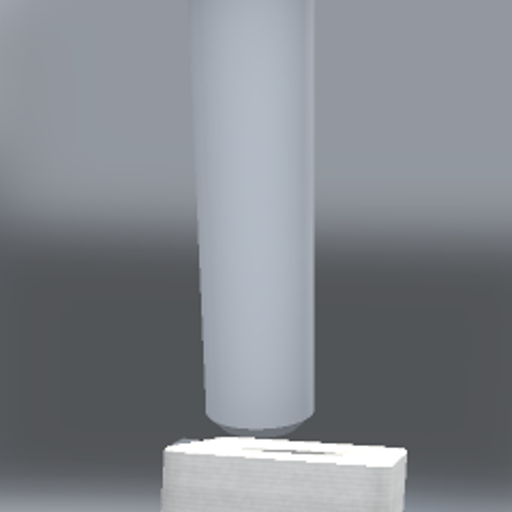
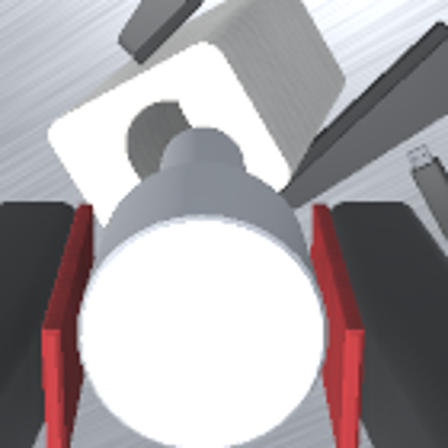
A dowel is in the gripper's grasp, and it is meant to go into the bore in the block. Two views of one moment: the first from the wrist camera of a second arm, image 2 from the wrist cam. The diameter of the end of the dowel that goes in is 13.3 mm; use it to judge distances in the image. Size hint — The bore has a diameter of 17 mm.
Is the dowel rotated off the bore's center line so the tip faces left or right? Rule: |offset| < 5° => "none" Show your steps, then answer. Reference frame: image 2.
Tip at [203, 165]
50 mm back along its center line: [203, 261]
If it were straight, that would be at [83, 316]
The difference has a component of 114.5 px right
At about 8.05 px/mm, that's 114.5 / 8.05 = 14.2 mm
Its tail end leans asin(14.2 / 50) = 16° that way, so its tip points left
=> left
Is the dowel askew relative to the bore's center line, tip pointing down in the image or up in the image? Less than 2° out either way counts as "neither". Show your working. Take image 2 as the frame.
Tip at [203, 165]
50 mm back along its center line: [203, 261]
If it were straight, that would be at [83, 316]
The difference has a component of 61.1 px up in the image
At about 7.46 px/mm, that's 61.1 / 7.46 = 8.2 mm
Its tail end leans asin(8.2 / 50) = 9° that way, so its tip points down in the image
=> down
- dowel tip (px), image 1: [260, 423]
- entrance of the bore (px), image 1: [293, 449]
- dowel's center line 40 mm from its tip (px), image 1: [252, 81]
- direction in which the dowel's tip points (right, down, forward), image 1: [0.05, 0.92, 0.38]
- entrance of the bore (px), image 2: [173, 151]
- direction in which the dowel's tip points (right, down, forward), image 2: [0.00, -0.23, 0.97]
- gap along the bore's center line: 3.1 mm
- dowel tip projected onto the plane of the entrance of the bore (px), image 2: [208, 158]
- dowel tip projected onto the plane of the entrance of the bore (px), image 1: [258, 449]
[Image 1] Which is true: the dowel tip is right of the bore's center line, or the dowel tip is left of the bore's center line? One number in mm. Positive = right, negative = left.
-4.3
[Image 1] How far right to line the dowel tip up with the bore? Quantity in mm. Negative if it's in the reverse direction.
4.3
